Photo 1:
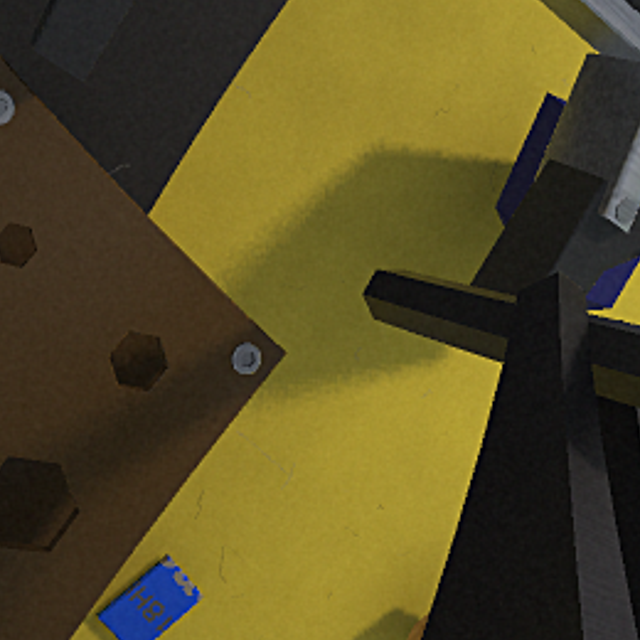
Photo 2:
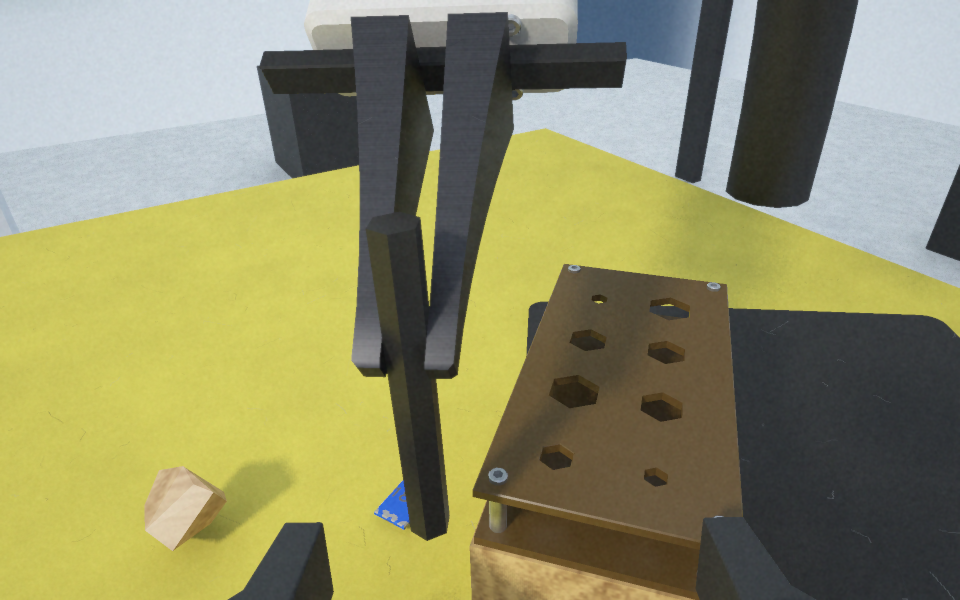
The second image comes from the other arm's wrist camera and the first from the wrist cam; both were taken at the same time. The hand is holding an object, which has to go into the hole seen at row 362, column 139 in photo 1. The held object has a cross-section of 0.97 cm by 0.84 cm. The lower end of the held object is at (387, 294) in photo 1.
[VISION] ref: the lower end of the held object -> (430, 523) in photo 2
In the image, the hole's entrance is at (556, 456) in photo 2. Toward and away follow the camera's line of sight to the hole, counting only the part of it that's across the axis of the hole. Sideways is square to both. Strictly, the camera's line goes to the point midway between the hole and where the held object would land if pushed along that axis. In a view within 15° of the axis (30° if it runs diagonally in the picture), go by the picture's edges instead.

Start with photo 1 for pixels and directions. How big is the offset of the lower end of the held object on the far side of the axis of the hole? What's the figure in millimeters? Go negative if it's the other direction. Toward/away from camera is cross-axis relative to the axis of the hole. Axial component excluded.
33

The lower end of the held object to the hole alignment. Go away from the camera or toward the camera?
toward
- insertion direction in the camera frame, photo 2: [0.01, 0.85, 0.53]
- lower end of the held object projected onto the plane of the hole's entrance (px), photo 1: (370, 289)

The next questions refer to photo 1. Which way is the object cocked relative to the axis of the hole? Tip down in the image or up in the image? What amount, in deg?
up, 0.5°

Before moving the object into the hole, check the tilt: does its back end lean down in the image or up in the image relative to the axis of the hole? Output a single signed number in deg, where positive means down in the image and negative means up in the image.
0.5
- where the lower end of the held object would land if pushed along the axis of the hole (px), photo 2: (432, 542)
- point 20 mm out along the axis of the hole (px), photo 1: (169, 389)
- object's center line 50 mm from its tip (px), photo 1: (578, 348)

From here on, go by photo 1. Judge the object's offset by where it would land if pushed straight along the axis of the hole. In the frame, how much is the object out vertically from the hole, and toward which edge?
27 mm, toward the top edge
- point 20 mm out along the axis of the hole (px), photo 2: (560, 401)
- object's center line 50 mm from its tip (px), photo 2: (409, 349)

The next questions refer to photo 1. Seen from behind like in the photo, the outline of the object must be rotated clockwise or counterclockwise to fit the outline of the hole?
clockwise

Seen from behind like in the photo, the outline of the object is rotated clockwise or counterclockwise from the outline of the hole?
counterclockwise

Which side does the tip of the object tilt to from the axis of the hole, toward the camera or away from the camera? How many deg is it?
toward, 1.3°

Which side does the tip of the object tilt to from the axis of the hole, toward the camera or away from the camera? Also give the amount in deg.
toward, 1.3°

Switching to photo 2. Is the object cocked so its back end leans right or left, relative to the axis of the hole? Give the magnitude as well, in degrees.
left, 1.3°

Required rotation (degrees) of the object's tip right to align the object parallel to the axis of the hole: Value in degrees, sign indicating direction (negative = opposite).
-1.3

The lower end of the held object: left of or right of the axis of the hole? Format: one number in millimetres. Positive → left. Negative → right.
32

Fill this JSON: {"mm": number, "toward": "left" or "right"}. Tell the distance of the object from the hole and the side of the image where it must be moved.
{"mm": 32, "toward": "right"}
